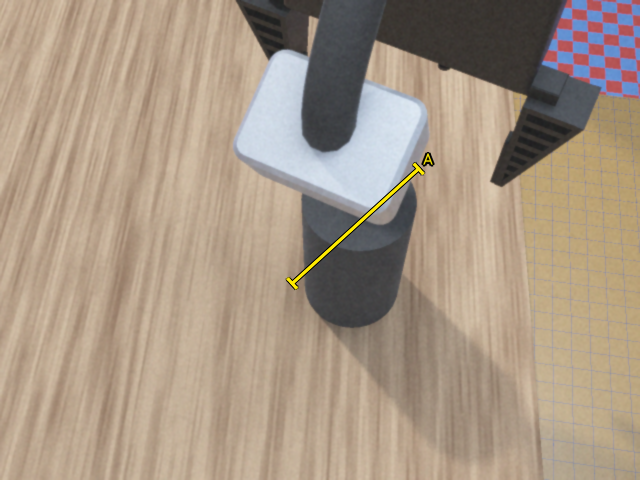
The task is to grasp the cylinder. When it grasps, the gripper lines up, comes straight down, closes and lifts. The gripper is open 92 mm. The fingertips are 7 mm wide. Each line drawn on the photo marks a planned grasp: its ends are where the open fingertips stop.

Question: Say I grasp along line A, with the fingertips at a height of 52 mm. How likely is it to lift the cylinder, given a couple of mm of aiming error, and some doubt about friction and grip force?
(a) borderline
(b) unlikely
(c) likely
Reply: c
